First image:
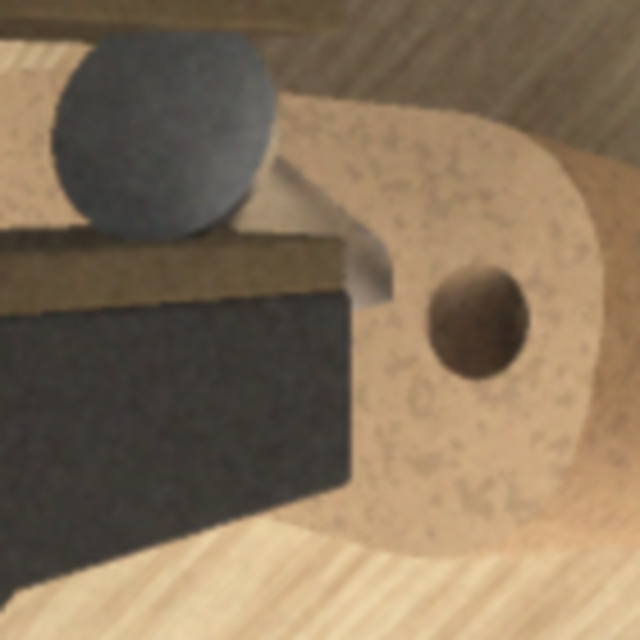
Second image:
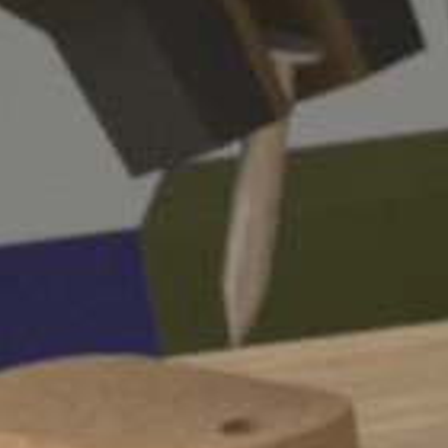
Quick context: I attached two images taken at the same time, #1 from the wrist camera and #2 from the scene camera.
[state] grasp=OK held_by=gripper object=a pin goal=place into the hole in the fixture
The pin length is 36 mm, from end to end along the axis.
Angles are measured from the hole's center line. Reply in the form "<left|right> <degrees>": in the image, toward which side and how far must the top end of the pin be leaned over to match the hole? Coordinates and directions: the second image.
left 16
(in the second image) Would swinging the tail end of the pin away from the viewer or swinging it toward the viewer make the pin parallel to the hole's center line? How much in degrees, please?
6 degrees away
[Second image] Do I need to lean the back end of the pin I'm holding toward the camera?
No.
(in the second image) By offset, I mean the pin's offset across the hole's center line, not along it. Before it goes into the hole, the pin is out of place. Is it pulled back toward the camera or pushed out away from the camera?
Pushed out
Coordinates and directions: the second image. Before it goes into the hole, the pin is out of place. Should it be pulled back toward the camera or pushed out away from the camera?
Pulled back
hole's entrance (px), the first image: [477, 321]
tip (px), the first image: [388, 297]
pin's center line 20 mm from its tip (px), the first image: [279, 215]
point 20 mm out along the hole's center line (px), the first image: [303, 297]
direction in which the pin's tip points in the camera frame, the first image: [0.34, 0.30, 0.89]
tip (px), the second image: [236, 348]
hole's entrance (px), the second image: [252, 424]
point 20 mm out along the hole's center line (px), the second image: [223, 252]
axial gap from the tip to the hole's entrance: 9 mm
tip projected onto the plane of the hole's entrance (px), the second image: [249, 421]
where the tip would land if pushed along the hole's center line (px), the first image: [457, 307]
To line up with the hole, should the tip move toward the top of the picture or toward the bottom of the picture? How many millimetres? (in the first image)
1 mm down
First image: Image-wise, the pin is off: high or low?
High
